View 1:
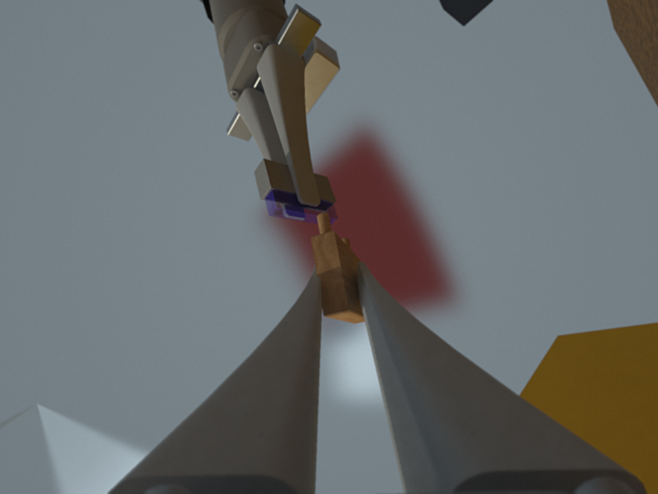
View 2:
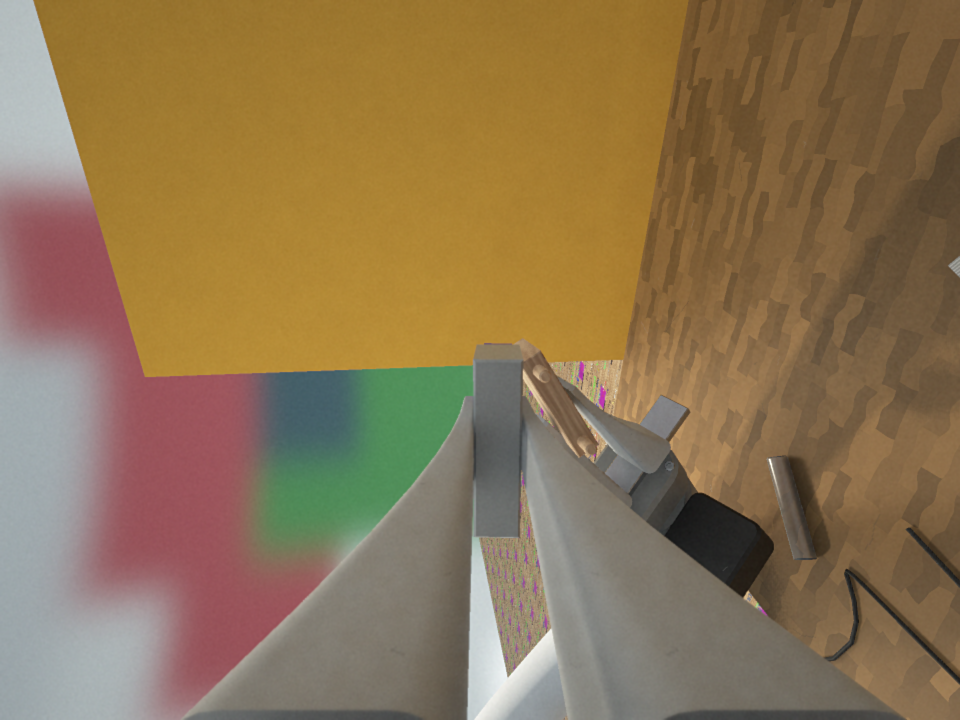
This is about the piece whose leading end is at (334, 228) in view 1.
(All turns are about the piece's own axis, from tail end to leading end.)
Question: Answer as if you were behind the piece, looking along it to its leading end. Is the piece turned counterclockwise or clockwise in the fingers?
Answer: Counterclockwise
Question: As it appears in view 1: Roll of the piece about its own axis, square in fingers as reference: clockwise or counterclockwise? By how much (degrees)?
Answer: 18 deg counterclockwise
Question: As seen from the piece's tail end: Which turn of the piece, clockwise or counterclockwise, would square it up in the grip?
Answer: Clockwise
